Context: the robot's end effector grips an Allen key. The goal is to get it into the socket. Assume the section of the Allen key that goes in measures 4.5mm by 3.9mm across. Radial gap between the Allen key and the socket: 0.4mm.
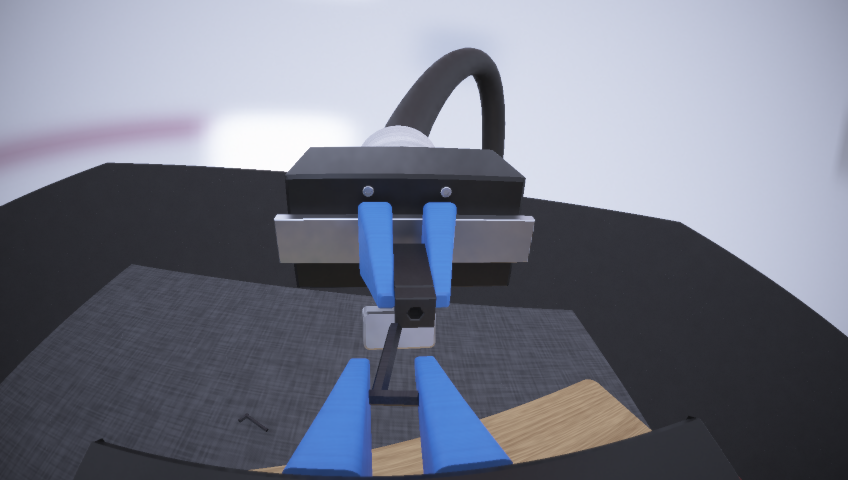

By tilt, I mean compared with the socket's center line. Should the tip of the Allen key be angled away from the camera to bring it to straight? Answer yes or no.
no

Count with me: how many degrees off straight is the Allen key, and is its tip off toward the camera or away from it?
2 degrees, away from the camera.

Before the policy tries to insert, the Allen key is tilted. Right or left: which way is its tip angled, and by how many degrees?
Right, 11 degrees

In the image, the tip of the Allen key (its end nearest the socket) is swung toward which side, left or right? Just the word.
right

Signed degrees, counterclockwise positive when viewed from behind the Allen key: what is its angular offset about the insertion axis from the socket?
+9

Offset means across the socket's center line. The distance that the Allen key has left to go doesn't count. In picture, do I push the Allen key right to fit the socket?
Yes

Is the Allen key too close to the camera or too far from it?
Too far
